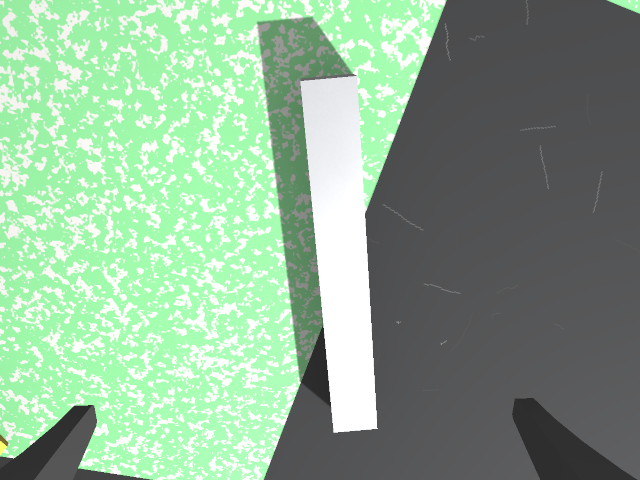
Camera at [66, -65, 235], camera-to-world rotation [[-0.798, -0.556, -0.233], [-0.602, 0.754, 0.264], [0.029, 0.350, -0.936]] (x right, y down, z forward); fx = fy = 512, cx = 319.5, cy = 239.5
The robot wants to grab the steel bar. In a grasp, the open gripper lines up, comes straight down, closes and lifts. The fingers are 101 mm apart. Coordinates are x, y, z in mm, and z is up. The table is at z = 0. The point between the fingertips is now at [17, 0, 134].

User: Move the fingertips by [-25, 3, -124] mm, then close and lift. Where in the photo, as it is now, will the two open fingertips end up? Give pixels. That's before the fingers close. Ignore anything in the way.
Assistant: [237, 269] and [447, 268]

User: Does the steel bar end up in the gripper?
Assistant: Yes

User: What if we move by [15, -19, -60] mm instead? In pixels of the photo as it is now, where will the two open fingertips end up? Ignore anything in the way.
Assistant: [152, 234] and [454, 232]

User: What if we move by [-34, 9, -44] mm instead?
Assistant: [221, 391] and [515, 386]

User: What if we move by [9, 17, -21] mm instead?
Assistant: [65, 387] and [421, 382]

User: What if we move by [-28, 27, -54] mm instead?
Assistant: [184, 400] and [460, 395]

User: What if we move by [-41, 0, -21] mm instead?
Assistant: [246, 432] and [583, 426]

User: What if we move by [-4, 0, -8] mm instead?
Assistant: [121, 399] and [512, 393]
